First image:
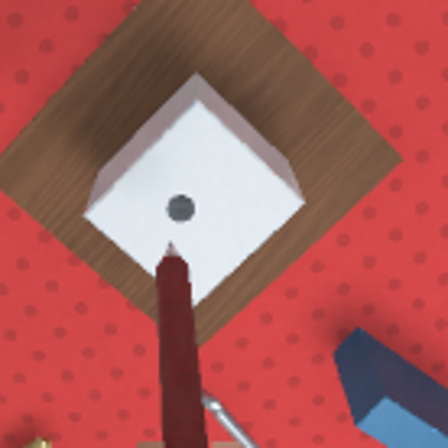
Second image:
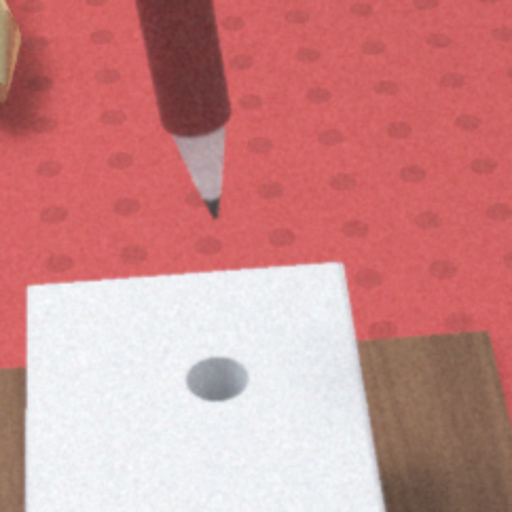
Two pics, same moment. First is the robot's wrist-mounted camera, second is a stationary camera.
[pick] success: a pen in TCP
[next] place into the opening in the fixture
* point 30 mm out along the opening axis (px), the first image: (180, 237)
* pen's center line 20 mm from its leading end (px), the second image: (195, 110)
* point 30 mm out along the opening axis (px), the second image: (207, 245)
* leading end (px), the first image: (170, 243)
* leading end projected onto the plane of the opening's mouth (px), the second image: (225, 366)
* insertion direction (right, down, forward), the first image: [0.00, -0.33, 0.95]
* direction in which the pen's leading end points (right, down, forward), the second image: [0.11, 0.59, 0.80]
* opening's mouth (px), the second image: (217, 378)
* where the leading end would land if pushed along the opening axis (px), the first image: (172, 210)
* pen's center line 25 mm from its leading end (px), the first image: (173, 278)
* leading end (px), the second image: (215, 217)
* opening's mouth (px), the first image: (180, 208)
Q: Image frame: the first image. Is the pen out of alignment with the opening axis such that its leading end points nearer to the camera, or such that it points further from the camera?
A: nearer
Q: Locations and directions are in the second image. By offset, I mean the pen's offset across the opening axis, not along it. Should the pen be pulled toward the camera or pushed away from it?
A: pulled
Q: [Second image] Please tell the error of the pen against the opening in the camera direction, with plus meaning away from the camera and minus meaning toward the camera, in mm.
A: +2.9 mm
